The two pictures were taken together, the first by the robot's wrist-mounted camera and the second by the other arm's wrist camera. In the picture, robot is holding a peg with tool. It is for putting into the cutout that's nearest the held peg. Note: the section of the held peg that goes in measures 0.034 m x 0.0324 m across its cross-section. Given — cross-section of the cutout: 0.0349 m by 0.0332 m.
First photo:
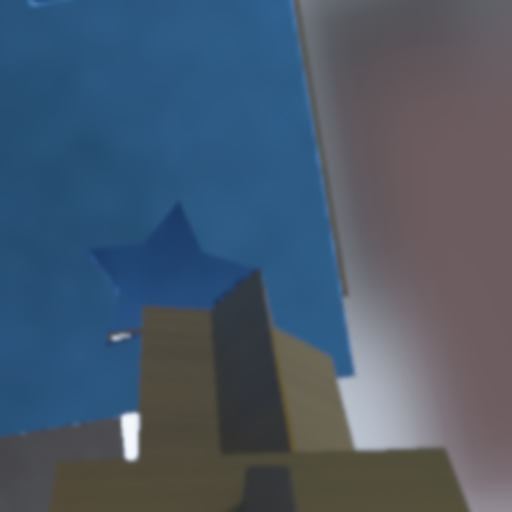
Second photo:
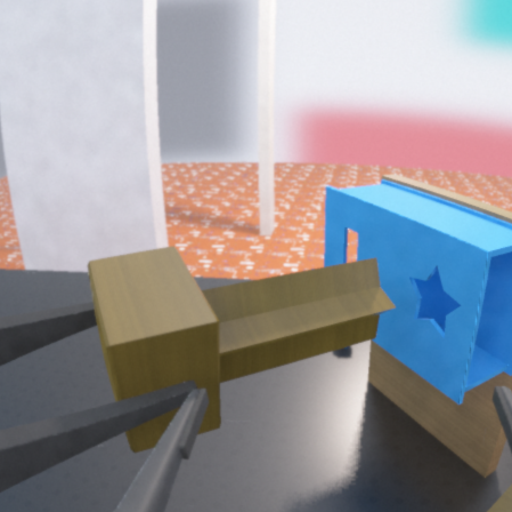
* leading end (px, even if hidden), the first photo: (228, 356)
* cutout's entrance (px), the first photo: (167, 285)
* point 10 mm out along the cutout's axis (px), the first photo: (165, 306)
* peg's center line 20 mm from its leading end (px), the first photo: (233, 411)
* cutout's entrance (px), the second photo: (432, 301)
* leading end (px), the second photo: (369, 295)
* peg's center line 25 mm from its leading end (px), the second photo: (317, 307)
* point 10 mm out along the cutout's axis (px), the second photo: (416, 306)
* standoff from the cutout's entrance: 37 mm
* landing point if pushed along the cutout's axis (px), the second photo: (434, 276)
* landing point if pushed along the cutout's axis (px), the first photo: (226, 272)
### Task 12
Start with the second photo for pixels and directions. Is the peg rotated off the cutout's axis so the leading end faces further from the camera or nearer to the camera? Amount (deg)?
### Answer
further, 1°
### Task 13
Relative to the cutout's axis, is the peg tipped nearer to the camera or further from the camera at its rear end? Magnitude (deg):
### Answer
nearer, 1°
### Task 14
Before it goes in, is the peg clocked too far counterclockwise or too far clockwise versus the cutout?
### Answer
clockwise
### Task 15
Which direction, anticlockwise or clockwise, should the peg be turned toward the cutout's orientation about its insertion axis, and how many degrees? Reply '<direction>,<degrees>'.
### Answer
anticlockwise,10
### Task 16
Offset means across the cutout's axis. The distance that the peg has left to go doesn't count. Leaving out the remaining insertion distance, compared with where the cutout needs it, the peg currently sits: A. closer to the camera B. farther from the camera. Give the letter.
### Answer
A
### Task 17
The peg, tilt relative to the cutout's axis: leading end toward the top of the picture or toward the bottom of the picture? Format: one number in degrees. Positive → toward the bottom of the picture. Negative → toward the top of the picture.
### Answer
2
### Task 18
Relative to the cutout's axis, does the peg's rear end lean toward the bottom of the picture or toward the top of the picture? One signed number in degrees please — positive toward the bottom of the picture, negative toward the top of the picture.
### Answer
-2
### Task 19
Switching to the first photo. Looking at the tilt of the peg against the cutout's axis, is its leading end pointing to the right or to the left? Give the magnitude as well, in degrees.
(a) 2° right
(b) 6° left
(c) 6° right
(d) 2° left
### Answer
d
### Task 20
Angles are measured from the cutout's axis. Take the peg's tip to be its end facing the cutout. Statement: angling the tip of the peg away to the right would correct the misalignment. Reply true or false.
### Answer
true
